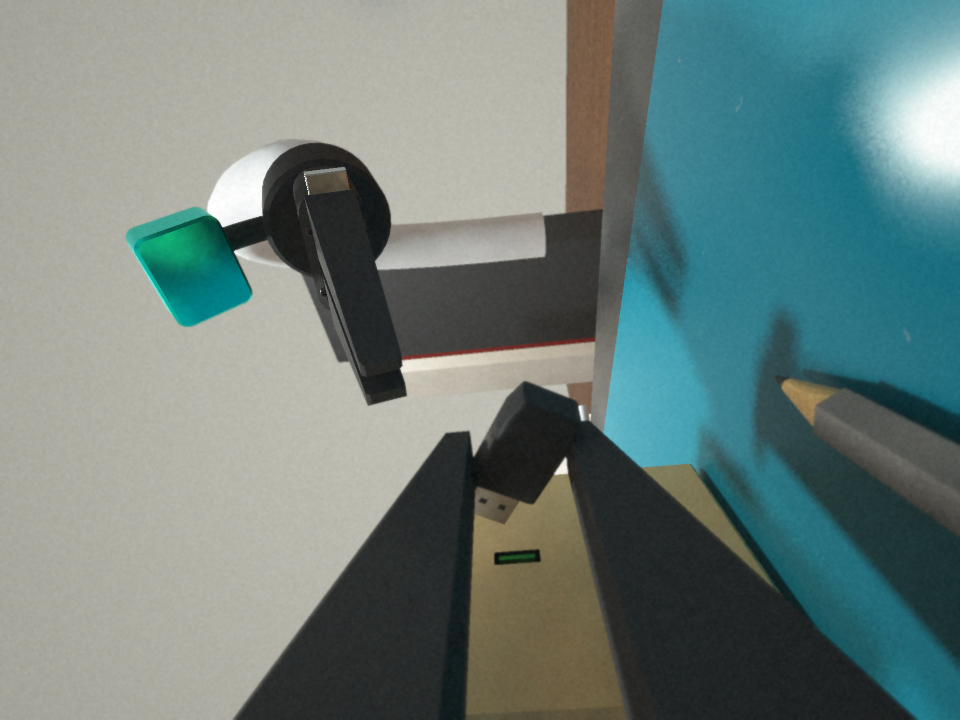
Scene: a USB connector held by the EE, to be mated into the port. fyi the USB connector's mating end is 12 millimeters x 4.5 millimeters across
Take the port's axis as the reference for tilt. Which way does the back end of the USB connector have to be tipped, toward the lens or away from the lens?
Away from the lens
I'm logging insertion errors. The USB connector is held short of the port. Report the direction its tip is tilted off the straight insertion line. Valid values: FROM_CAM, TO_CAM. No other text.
FROM_CAM
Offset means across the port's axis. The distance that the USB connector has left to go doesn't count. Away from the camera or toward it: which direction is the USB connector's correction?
Toward the camera.
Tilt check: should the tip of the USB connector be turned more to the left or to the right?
right
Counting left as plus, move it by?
-7.3 mm
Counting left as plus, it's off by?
7.3 mm
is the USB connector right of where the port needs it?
no
